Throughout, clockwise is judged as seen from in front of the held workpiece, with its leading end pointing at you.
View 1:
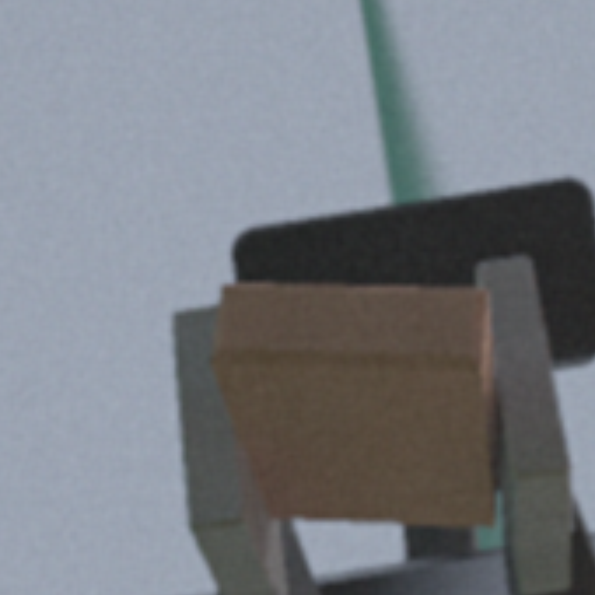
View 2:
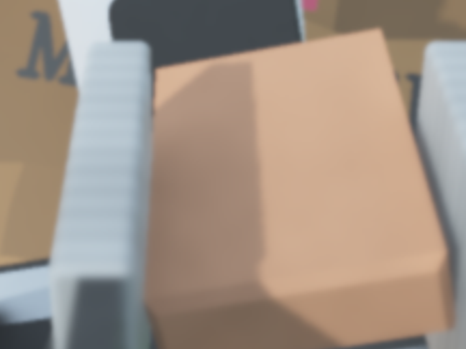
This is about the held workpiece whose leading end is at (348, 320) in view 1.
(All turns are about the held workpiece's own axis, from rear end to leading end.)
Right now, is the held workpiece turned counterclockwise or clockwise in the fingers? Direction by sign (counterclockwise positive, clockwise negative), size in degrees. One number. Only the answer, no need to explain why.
-12

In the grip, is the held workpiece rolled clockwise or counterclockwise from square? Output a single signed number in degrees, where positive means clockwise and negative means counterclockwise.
+12
